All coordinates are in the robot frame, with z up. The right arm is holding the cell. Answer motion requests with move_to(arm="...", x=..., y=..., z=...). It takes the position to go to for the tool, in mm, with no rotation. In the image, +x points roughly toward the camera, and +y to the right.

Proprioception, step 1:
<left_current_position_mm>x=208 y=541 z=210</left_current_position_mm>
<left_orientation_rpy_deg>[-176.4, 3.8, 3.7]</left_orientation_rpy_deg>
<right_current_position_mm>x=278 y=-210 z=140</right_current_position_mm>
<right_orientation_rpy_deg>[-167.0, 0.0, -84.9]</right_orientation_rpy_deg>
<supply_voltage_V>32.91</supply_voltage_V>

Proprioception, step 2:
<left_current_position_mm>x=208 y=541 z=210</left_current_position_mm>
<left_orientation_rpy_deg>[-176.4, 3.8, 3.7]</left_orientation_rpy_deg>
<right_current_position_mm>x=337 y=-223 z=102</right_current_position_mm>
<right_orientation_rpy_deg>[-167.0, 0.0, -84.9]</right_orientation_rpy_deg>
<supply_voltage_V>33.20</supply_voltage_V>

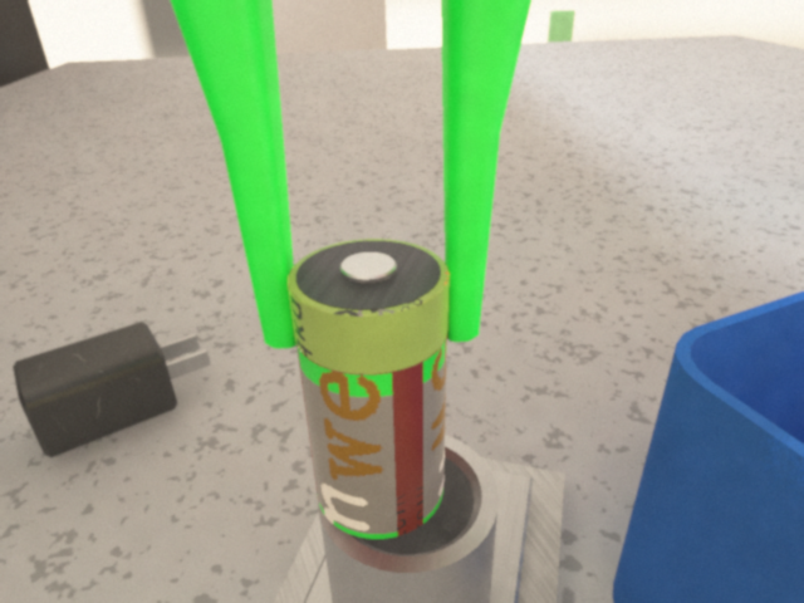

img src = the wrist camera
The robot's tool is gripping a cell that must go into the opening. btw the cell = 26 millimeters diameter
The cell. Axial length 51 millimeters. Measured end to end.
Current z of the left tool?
210 mm
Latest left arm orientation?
[-176.4, 3.8, 3.7]
